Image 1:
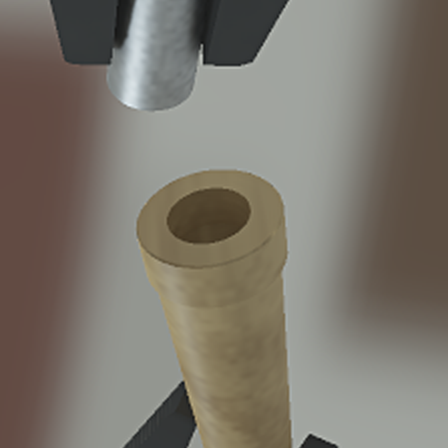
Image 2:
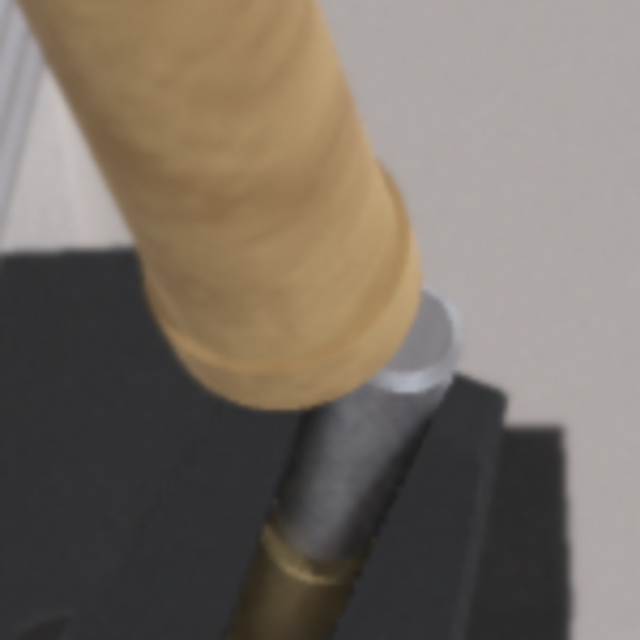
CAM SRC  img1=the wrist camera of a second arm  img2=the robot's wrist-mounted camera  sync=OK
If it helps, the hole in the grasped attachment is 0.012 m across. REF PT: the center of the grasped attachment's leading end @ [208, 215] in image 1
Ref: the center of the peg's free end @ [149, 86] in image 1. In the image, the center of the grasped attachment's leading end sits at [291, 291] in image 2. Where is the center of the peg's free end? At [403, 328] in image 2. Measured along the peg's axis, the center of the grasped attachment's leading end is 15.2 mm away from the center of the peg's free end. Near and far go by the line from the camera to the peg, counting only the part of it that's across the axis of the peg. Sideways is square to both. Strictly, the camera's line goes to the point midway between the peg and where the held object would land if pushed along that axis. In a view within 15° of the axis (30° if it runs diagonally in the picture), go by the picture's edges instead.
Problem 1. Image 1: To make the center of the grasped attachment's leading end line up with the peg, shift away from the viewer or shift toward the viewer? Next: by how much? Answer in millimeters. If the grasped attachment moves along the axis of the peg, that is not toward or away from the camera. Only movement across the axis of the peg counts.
Away, 7 mm
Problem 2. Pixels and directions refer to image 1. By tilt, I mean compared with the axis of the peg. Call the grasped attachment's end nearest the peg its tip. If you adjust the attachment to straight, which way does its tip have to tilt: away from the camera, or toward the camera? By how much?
Toward the camera, 8 degrees
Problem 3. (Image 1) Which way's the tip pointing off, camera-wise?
Away from the camera.
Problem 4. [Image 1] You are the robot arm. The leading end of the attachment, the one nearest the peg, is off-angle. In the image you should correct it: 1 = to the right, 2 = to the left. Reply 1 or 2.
1
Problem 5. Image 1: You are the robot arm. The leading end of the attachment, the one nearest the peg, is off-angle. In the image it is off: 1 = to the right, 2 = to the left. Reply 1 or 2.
2
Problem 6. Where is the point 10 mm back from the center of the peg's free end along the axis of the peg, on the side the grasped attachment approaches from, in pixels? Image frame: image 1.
[142, 140]
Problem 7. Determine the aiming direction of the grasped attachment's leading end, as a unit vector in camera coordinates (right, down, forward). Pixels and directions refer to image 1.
[-0.24, -0.64, -0.73]
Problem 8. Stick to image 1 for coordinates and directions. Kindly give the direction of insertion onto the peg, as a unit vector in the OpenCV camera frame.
[0.02, -0.50, -0.87]
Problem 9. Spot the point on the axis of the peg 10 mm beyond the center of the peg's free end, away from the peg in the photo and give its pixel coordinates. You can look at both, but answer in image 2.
[425, 272]
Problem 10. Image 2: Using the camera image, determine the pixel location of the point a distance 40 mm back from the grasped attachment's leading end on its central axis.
[182, 34]
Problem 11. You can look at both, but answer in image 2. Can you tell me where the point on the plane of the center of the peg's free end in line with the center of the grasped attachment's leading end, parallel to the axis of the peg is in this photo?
[267, 375]
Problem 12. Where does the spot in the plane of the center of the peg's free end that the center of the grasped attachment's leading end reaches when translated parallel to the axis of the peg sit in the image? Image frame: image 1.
[226, 139]
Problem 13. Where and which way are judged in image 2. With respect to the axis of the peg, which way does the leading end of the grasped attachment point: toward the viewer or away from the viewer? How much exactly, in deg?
Away, 10°
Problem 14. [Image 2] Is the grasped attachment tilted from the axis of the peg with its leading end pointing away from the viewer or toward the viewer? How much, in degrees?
Away, 10°
